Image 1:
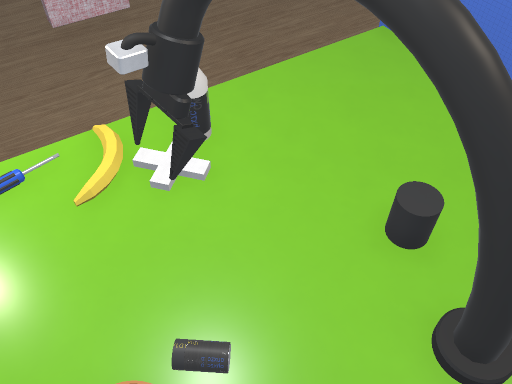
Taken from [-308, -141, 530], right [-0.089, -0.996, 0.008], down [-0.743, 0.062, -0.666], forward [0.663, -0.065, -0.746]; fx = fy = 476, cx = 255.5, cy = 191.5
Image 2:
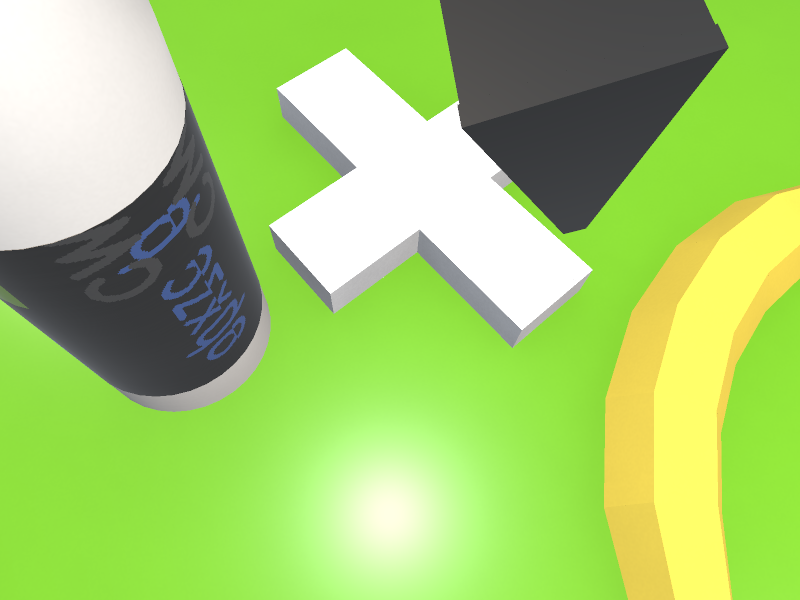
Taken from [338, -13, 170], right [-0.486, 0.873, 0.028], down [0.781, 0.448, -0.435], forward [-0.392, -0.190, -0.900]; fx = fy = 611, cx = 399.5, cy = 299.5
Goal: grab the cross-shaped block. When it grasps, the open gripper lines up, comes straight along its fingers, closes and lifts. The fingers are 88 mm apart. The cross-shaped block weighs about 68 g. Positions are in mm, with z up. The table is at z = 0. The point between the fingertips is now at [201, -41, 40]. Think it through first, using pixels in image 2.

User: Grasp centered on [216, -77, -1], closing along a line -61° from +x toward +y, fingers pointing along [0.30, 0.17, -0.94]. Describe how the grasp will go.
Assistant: Open fingertips: [270, 158] and [521, 163]
Their height above the table: -1 mm
Way in: a finger hits the cross-shaped block at [532, 115].
Answer: A finger hits the cross-shaped block on the way in.
